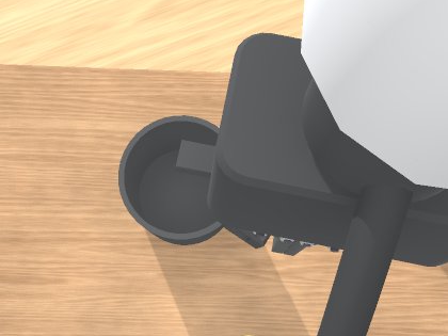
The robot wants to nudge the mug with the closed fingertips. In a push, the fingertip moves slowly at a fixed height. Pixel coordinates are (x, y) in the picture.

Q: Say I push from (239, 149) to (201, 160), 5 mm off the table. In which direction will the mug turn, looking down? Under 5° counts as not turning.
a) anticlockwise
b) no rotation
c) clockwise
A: a
